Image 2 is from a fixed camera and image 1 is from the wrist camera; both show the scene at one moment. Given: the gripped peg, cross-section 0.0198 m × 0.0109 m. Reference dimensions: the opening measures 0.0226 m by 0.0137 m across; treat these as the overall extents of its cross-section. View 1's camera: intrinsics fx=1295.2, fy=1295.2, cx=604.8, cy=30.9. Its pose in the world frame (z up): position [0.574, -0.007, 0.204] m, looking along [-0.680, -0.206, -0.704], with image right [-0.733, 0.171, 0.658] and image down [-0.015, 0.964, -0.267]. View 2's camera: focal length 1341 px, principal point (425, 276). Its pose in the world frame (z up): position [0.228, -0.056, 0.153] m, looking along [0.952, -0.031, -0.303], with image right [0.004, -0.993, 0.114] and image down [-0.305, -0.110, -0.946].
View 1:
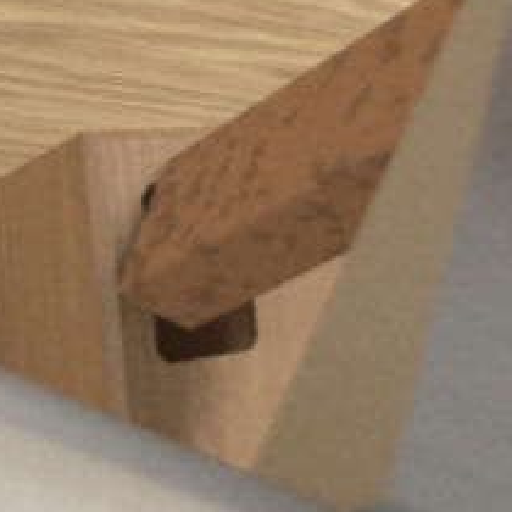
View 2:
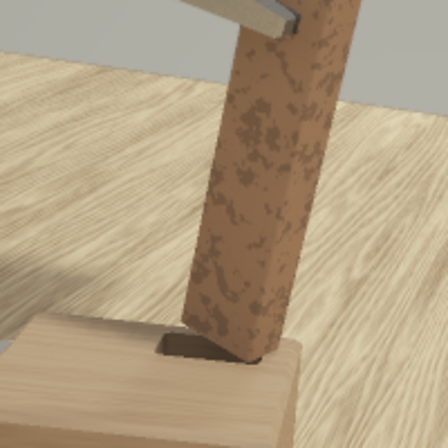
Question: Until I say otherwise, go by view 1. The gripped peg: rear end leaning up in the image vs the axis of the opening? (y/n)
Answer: yes
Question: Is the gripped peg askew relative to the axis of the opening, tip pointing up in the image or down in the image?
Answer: down
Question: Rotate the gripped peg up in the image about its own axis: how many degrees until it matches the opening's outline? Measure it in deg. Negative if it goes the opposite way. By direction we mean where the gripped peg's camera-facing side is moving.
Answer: -31
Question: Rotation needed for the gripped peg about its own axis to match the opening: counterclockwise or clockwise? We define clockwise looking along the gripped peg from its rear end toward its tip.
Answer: counterclockwise
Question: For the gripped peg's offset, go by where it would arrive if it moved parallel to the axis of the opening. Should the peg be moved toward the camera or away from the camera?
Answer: away from the camera
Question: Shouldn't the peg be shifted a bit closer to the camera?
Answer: No
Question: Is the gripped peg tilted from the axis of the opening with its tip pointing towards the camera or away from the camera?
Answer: towards
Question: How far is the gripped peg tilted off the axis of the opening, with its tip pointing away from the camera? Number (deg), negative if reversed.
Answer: -10
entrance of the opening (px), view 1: (200, 267)
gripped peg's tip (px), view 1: (180, 241)
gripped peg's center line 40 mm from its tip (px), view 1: (380, 129)
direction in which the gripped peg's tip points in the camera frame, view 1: [-0.72, 0.40, 0.57]
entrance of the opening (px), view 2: (211, 348)
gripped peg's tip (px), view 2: (229, 334)
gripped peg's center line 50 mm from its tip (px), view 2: (276, 122)
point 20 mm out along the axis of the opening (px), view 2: (217, 259)
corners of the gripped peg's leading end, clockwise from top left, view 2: (178, 321), (211, 308), (279, 347), (248, 362)
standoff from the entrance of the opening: 2.3 mm
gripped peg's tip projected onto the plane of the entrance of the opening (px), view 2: (228, 344)
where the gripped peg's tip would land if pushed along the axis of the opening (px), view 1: (173, 244)
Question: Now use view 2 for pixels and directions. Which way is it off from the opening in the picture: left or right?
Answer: Right
